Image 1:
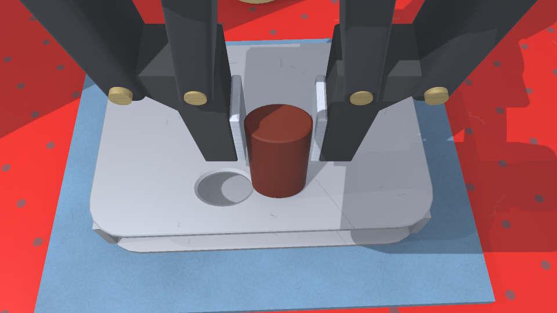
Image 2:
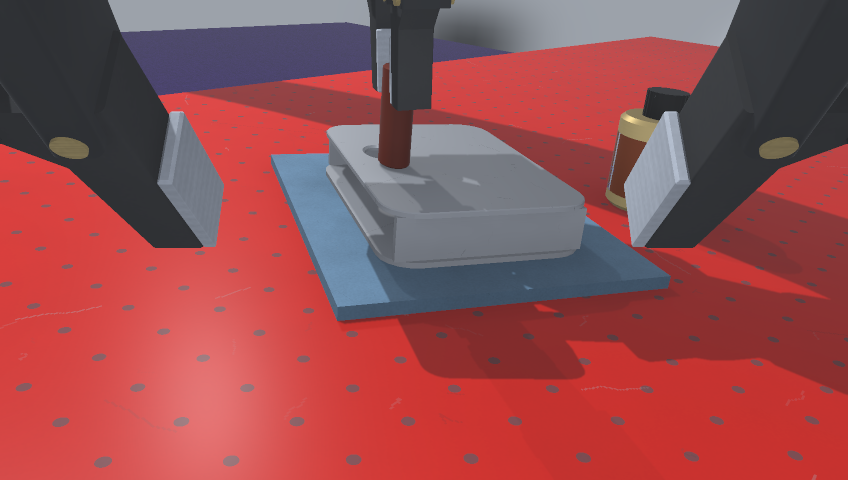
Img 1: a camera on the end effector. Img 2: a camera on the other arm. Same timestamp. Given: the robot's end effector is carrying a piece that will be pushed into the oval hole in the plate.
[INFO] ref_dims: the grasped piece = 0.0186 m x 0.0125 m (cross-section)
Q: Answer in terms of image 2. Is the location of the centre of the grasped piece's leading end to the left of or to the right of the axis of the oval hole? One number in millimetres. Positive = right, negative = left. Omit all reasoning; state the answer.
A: 5.9

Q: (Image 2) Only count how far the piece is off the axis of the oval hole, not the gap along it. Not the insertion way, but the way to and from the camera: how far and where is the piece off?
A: 17.9 mm too close to the camera

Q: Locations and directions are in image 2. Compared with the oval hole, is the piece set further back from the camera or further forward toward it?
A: Further forward

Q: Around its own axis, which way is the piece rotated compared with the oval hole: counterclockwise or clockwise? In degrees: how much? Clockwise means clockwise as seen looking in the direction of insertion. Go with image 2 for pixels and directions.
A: 2.0° clockwise

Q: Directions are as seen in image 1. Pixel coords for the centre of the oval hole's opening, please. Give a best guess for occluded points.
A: (224, 186)

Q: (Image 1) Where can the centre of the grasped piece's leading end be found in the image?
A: (278, 182)

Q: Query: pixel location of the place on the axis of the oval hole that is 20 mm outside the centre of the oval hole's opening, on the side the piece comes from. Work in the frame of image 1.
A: (216, 159)

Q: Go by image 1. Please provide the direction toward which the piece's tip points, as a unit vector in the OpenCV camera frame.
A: [0.00, 0.47, 0.88]

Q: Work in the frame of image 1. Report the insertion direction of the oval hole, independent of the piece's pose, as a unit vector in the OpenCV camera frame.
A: [0.00, 0.47, 0.88]

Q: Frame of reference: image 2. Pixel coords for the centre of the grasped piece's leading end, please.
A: (393, 162)

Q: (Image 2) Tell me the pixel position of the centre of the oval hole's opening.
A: (380, 151)

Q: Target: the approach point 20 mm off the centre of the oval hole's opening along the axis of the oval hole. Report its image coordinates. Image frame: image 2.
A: (382, 105)

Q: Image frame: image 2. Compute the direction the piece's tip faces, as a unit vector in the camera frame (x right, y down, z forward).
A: [-0.08, 0.92, 0.40]

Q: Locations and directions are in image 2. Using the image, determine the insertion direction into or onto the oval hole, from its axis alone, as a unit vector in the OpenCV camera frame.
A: [-0.08, 0.92, 0.40]

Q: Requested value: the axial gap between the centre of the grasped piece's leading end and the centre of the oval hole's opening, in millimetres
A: 1.2

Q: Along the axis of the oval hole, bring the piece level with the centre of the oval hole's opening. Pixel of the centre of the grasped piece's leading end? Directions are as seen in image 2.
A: (393, 165)

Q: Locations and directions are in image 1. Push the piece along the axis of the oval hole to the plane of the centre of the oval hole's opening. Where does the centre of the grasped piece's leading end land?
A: (278, 183)
